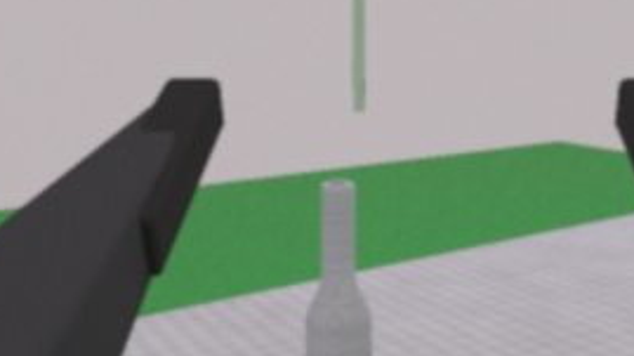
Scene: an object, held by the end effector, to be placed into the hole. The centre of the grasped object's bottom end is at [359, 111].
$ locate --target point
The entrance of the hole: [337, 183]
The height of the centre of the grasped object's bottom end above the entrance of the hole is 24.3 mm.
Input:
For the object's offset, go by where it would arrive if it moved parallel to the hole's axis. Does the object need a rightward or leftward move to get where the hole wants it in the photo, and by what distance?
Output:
Leftward, 7.7 mm

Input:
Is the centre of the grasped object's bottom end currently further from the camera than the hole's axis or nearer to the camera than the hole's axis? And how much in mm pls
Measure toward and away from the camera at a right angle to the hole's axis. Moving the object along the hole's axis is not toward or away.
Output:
Hard to tell from this view: probably between 0.0 mm and 18.0 mm further. I'd look again from closer, or from another side.

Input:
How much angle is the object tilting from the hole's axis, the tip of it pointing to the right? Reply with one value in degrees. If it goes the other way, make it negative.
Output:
0

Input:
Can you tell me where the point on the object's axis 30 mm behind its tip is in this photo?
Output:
[358, 26]

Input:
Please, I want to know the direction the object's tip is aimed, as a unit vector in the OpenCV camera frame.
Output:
[0.01, 1.00, -0.01]

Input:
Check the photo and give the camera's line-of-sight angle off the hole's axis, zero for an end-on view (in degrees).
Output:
79°

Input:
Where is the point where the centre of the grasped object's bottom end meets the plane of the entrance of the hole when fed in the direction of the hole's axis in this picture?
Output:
[359, 180]

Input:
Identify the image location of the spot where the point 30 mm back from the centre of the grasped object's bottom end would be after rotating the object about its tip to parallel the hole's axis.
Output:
[358, 26]
